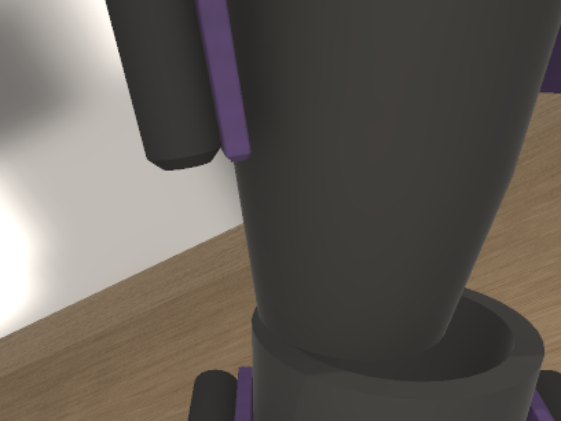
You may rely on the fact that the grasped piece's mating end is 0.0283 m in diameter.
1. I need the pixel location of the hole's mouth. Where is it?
[390, 319]
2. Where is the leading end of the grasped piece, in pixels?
[350, 309]
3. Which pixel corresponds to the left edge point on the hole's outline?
[279, 309]
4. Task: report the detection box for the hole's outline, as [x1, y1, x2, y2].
[277, 279, 514, 380]
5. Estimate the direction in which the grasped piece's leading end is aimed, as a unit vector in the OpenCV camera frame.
[-0.03, 0.87, 0.49]
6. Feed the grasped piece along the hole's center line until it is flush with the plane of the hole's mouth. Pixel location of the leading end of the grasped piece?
[349, 321]
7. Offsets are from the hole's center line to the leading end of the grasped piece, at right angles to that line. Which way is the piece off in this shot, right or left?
It's off to the left.
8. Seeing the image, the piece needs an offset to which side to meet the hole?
The right
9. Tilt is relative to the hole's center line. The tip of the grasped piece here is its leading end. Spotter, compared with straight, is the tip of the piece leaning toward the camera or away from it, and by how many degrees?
Away from the camera, 3°
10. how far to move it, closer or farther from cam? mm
farther, 1.7 mm
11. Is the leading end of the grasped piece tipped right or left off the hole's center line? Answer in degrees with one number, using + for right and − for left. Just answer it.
-2
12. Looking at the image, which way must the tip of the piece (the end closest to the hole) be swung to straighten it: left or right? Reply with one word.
right
